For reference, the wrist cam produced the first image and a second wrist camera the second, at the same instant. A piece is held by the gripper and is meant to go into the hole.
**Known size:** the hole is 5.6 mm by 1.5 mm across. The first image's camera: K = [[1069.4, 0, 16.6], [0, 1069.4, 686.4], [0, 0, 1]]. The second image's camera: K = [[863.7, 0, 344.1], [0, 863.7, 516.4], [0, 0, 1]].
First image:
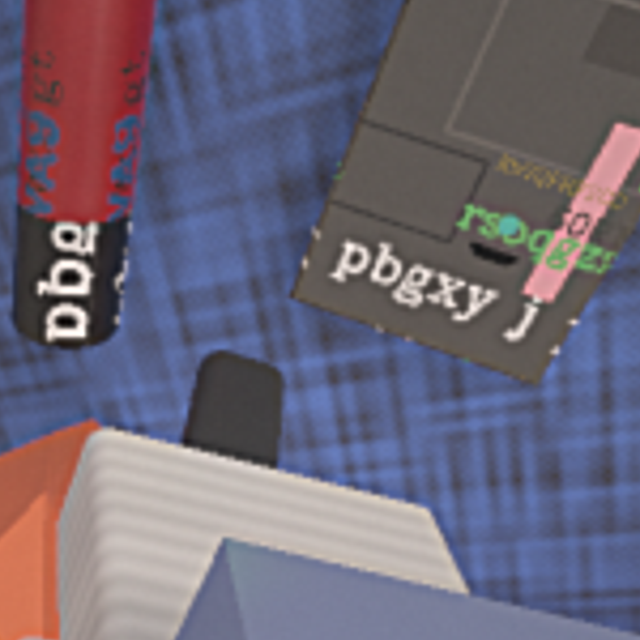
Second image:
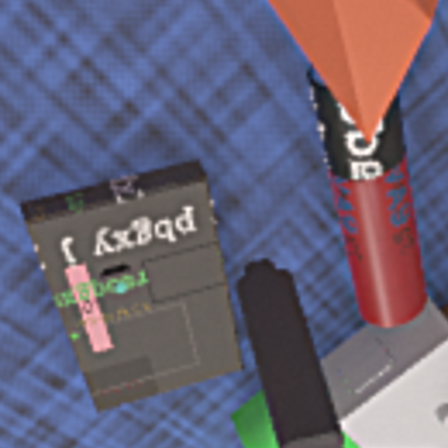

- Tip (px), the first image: (243, 359)
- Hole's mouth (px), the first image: (492, 255)
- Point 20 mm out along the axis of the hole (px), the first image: (477, 336)
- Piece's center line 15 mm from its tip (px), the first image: (234, 421)
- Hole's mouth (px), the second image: (115, 269)
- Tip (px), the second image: (258, 261)
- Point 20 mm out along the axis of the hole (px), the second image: (140, 335)
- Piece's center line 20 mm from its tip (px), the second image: (285, 353)
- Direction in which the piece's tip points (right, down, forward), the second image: [-0.25, -0.81, 0.53]
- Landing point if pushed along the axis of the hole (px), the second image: (218, 192)
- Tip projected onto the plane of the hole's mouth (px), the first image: (287, 272)
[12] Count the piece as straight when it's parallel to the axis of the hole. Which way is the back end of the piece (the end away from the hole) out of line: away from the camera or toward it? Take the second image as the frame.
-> Away from the camera
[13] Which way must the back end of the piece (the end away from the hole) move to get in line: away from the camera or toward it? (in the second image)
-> Toward it
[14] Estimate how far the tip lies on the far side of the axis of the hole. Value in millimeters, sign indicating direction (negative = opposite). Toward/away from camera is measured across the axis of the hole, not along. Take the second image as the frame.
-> -5
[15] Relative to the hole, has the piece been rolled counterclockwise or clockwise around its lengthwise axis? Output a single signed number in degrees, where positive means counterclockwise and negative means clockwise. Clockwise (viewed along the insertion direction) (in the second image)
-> 0
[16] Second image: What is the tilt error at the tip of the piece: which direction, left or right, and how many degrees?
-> Right, 9°
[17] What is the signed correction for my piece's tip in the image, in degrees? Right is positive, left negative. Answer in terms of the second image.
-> -9°
